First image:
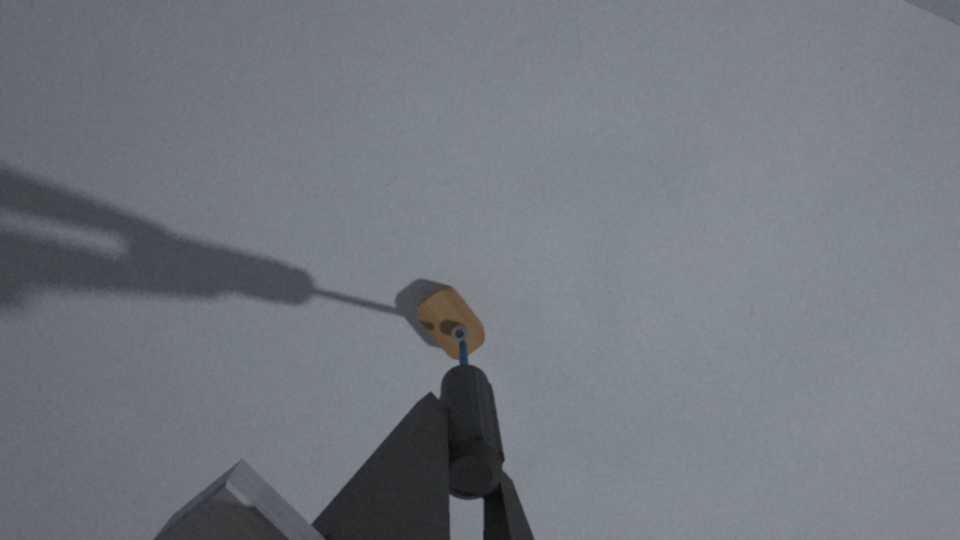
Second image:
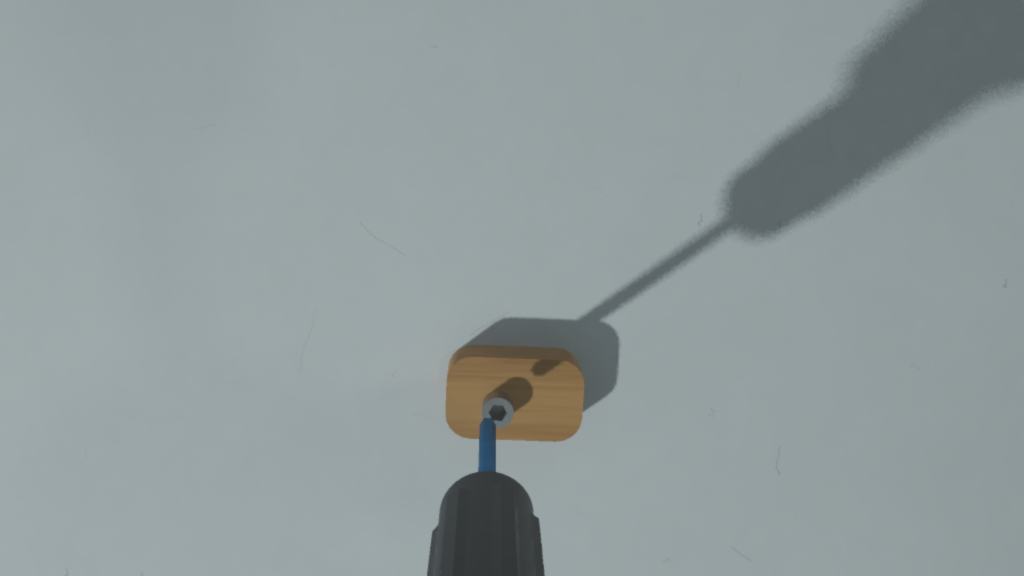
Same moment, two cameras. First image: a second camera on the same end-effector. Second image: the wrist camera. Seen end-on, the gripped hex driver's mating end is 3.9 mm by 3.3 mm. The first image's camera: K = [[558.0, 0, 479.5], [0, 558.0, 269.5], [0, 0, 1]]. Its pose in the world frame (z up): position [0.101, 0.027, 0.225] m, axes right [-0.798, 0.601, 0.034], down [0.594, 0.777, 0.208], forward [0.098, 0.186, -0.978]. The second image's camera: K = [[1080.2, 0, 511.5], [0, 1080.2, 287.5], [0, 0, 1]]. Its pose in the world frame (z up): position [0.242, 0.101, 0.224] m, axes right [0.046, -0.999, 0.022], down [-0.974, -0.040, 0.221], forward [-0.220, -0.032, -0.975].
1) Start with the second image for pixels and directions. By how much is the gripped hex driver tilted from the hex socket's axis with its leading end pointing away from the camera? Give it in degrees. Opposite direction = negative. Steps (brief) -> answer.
Leading end at (487, 424)
50 mm back along its center line: (486, 516)
If it were straight, that would be at (487, 513)
The difference has a component of 3.3 px further from the camera
At about 4.78 px/mm, that's 3.3 / 4.78 = 0.7 mm
Its tail end leans asin(0.7 / 50) = 1° that way, so its leading end points nearer to the camera
Final answer: -1
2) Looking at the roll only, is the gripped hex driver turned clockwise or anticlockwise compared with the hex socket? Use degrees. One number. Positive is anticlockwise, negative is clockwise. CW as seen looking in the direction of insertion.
+2
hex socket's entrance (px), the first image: (459, 333)
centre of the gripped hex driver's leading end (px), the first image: (462, 343)
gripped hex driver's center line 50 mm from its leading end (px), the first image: (465, 387)
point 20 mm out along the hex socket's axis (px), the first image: (459, 348)
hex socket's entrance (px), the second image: (497, 413)
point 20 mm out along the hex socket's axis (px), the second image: (498, 442)
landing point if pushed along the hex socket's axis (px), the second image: (487, 412)
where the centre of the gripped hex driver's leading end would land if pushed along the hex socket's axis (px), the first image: (462, 337)
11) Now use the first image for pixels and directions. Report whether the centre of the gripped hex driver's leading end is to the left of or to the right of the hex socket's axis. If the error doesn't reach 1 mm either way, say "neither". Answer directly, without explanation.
right
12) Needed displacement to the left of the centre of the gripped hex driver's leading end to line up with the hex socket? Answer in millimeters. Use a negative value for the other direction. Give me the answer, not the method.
+1.5
